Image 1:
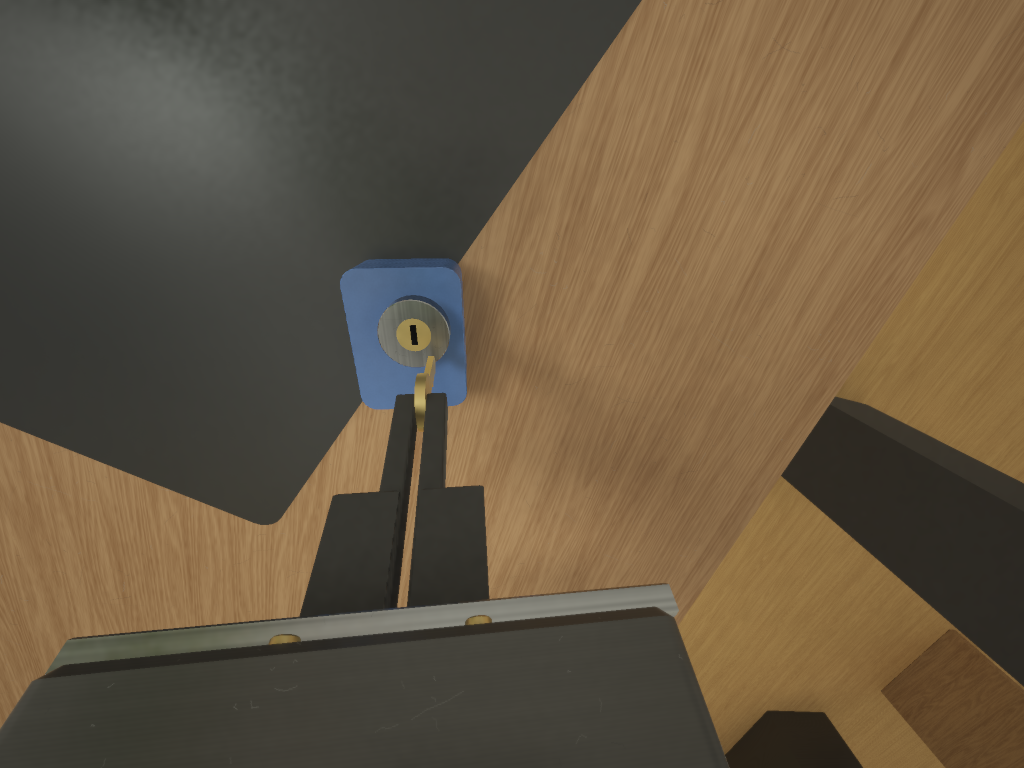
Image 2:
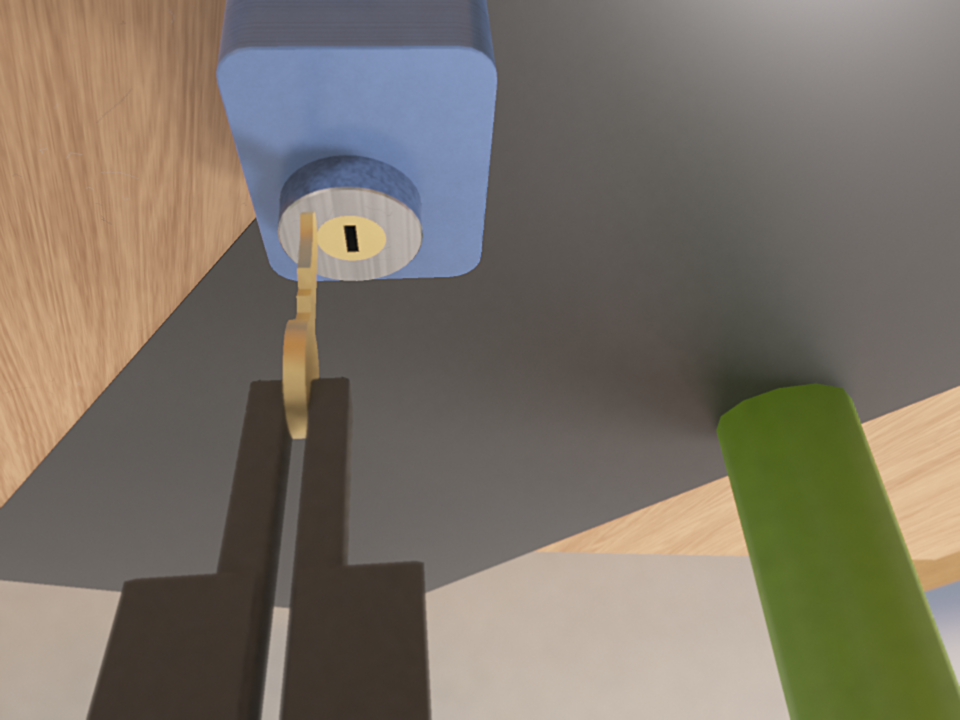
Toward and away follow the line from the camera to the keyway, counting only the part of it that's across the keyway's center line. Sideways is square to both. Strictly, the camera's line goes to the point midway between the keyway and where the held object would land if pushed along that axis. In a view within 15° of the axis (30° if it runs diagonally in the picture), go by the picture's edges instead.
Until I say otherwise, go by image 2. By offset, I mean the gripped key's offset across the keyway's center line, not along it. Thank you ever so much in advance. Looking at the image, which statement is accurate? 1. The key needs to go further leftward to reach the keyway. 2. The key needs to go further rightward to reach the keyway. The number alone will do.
2

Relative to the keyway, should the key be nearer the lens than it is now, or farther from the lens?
Farther
